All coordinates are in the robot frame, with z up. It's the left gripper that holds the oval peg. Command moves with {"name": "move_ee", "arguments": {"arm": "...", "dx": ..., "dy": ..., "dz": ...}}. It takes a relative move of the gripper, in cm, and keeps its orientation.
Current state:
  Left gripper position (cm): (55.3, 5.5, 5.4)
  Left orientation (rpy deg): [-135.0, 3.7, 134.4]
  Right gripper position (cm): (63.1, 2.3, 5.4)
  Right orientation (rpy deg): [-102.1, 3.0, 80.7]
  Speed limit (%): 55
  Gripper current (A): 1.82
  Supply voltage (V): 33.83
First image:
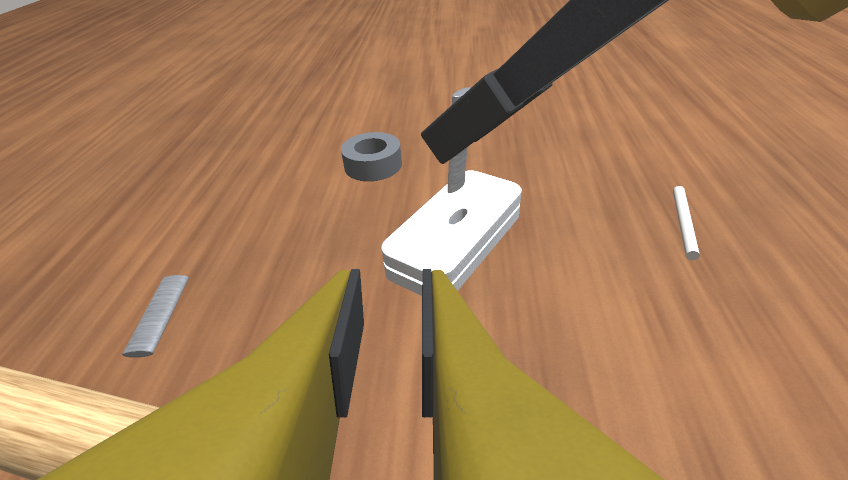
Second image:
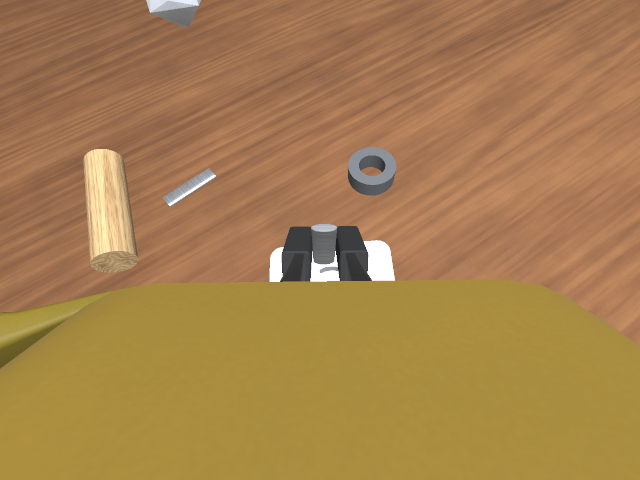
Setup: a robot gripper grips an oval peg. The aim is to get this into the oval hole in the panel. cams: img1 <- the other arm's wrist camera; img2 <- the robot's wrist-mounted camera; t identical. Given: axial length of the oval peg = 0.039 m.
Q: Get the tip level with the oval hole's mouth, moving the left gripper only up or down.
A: {"name": "move_ee", "arguments": {"arm": "left", "dx": 0.0, "dy": 0.0, "dz": -1.7}}
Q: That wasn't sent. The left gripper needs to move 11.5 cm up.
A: {"name": "move_ee", "arguments": {"arm": "left", "dx": 0.0, "dy": 0.0, "dz": 11.5}}
